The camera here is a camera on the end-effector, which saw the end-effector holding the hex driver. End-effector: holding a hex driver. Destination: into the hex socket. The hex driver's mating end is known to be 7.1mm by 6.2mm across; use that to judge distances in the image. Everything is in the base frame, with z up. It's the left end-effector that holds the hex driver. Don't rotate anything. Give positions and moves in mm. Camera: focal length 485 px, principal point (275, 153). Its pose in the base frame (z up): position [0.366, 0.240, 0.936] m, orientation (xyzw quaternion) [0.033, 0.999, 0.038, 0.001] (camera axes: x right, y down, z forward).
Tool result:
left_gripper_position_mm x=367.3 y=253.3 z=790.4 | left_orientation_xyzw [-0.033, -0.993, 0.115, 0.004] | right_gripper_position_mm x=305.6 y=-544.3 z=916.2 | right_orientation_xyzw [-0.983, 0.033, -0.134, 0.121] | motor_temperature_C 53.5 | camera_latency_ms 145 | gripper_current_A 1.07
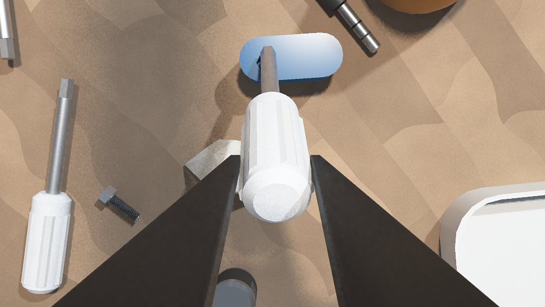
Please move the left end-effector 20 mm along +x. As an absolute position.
x=387.3 y=253.3 z=790.4
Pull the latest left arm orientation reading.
[-0.033, -0.993, 0.115, 0.004]
